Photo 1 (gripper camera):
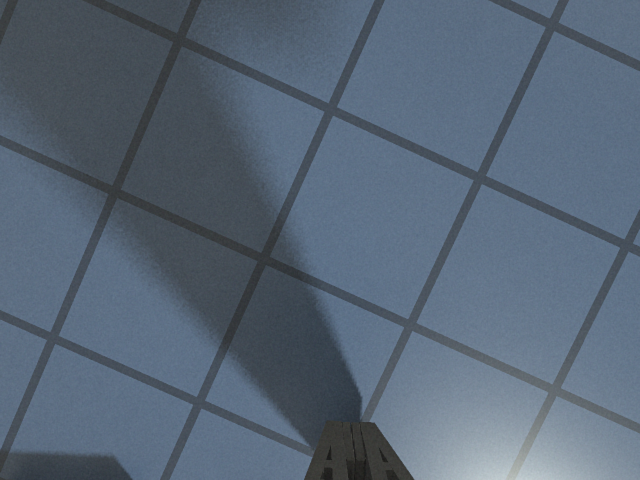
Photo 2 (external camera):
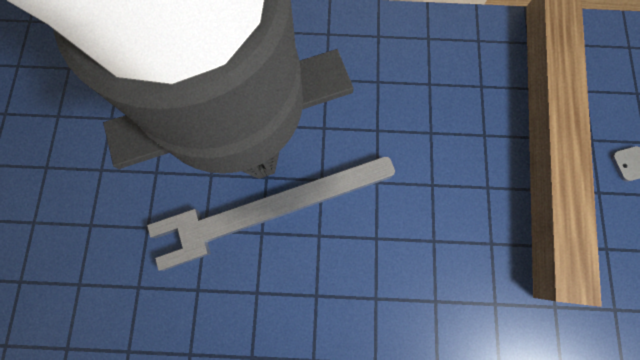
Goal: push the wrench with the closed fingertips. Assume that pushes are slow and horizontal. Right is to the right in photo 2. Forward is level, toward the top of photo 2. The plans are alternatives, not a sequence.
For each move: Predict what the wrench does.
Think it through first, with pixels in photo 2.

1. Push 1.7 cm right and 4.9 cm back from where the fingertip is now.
Center of mass: (265, 209)
Path: (264, 167) to (284, 228)
Looking along the push, its line passes 0.9 cm left of the center of mass.
Pushing on the left turns it clockwise.
Answer: It slides, and turns clockwise by about 20° (seen from above).

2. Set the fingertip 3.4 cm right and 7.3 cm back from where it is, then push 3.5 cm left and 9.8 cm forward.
Center of mass: (265, 209)
Path: (306, 260) to (264, 137)
Looking along the push, its line passes 1.7 cm right of the center of mass.
Pushing on the right turns it counterclockwise.
Answer: It slides, and turns counterclockwise by about 40° (seen from above).

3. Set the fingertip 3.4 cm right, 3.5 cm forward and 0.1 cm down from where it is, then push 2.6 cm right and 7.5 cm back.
Center of mass: (265, 209)
Path: (307, 127) to (340, 217)
Looking along the push, its line passes 5.3 cm left of the center of mass.
Pushing on the left turns it clockwise.
Answer: It slides, and turns clockwise by about 20° (seen from above).

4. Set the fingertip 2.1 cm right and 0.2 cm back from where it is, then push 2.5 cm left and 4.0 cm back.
Center of mass: (265, 209)
Path: (290, 169) to (257, 219)
Looking along the push, its line passes 0.1 cm right of the center of mass.
That leaves almost no lever to turn it.
Answer: It slides along with almost no turn.
